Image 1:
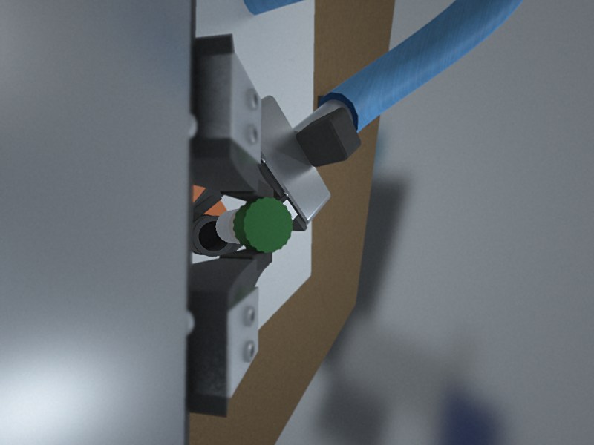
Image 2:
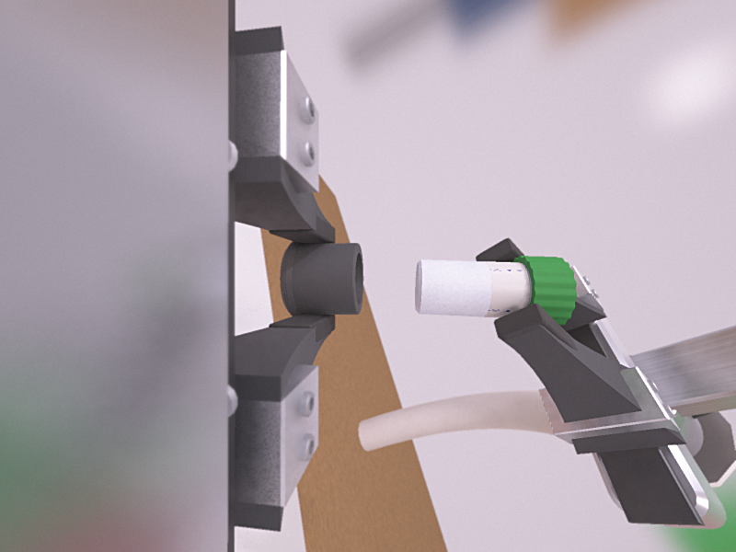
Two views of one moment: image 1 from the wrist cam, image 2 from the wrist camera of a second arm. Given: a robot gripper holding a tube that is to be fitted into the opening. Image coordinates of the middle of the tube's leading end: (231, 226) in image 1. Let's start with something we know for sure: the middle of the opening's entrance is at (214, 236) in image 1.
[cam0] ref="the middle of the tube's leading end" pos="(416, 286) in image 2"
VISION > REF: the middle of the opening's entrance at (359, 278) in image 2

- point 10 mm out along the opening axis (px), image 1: (219, 236)
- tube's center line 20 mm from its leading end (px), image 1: (245, 225)
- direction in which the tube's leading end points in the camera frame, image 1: [-0.60, 0.02, 0.80]
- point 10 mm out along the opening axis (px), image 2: (385, 278)
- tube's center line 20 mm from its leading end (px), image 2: (474, 288)
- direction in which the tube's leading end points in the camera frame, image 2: [-1.00, -0.04, 0.09]
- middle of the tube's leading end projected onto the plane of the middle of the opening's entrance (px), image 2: (356, 286)
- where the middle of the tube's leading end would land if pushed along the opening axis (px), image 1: (219, 226)
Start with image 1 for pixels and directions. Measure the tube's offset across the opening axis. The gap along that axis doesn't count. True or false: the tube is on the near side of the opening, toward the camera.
False
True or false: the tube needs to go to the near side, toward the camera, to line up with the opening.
True
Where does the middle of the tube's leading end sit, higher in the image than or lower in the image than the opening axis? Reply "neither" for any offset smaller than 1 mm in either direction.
higher
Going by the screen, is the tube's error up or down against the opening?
The error is up on the screen.
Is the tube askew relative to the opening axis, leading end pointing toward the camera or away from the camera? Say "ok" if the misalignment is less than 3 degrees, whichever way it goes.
ok
